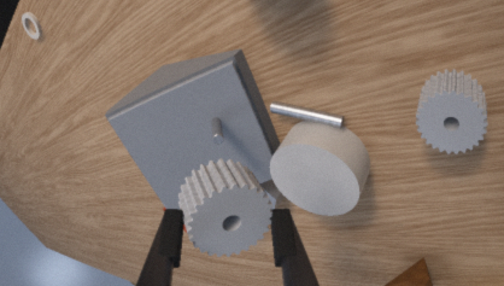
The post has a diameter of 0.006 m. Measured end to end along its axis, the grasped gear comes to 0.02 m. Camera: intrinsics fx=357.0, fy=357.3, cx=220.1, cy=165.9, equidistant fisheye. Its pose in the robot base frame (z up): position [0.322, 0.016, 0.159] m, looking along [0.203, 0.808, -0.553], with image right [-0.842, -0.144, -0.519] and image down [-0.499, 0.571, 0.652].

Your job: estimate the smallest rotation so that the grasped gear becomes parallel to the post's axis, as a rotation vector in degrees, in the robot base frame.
[-6, 10, 1]

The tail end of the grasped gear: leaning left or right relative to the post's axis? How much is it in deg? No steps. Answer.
right, 11 deg

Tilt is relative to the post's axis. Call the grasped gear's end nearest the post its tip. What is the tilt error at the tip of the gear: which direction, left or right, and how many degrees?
Left, 11°

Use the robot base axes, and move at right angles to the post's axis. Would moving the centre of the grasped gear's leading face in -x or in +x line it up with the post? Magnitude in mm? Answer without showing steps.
-x, 2.4 mm

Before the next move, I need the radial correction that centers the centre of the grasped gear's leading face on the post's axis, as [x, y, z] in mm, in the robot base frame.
[-2.4, -0.6, -1.8]
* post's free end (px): [218, 139]
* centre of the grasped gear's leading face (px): [218, 194]
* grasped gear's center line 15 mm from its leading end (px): [228, 215]
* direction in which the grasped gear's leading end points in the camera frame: [-0.26, -0.47, 0.84]
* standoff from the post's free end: 47.9 mm
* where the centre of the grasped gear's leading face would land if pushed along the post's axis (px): [212, 140]
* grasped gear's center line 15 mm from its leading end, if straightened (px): [220, 218]
